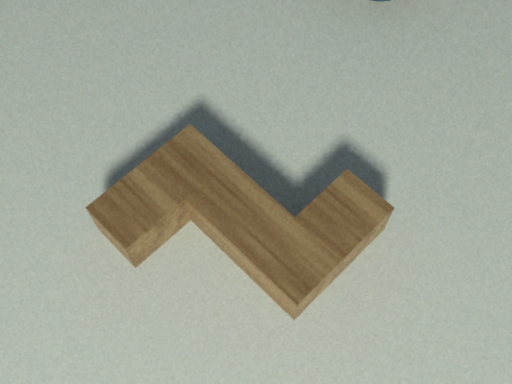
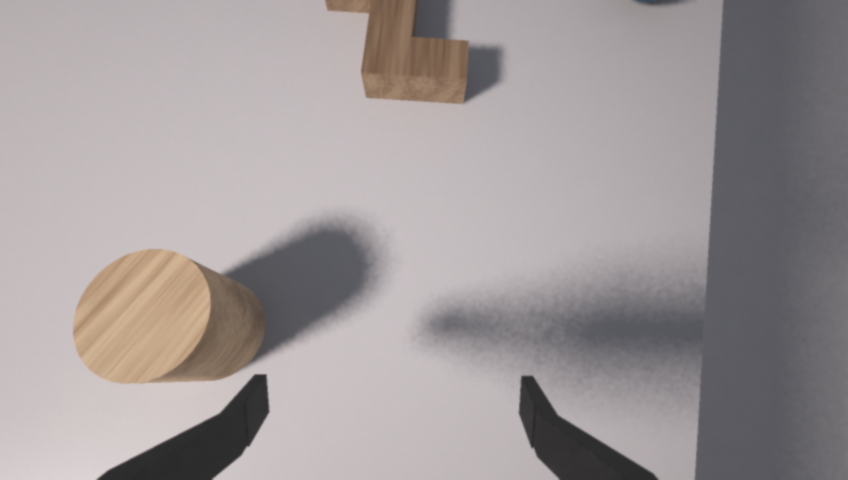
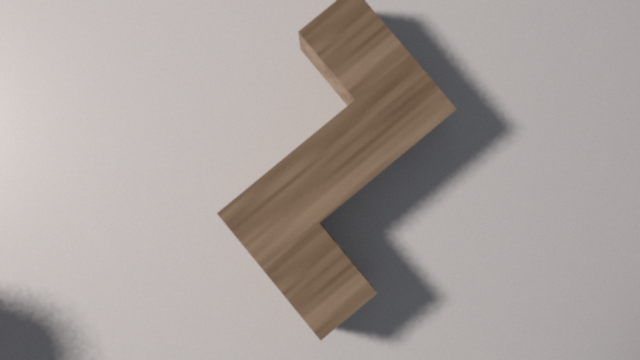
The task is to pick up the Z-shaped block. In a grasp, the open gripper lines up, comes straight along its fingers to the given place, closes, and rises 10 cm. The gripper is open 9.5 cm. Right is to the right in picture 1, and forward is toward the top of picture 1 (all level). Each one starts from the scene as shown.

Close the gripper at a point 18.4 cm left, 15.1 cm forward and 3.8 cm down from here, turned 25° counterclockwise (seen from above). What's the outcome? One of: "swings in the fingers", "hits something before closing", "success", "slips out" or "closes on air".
slips out

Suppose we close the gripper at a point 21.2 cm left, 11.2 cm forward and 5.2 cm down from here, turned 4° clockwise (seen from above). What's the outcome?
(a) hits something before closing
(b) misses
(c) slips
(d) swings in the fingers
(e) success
a

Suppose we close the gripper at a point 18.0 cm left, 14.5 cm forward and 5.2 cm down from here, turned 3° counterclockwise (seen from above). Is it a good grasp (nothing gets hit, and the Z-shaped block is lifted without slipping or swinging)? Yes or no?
Yes

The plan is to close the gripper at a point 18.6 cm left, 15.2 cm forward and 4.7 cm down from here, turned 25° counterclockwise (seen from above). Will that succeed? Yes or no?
Yes

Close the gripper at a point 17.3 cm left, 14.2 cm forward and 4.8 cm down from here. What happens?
It's held firmly, and lifts cleanly.

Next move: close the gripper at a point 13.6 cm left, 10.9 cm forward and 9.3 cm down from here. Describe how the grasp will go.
A finger hits the table on the way in.

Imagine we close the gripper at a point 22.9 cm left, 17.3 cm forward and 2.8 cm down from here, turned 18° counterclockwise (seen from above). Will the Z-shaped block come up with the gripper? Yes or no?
No

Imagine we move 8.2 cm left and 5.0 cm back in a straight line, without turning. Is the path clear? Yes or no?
No

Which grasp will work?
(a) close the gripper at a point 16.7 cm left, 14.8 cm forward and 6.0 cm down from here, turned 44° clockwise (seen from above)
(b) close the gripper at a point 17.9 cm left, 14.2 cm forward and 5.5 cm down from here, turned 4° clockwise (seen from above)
(b)

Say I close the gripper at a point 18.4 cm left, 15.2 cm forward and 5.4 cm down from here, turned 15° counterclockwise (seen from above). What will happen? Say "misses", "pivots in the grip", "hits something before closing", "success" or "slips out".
success

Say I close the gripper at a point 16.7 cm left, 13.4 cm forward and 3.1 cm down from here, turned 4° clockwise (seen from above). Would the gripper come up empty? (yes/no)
yes

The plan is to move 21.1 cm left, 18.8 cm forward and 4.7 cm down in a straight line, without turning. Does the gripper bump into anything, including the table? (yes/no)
yes

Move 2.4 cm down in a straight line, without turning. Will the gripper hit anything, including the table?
No

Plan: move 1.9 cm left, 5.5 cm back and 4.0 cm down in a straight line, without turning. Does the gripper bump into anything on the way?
No
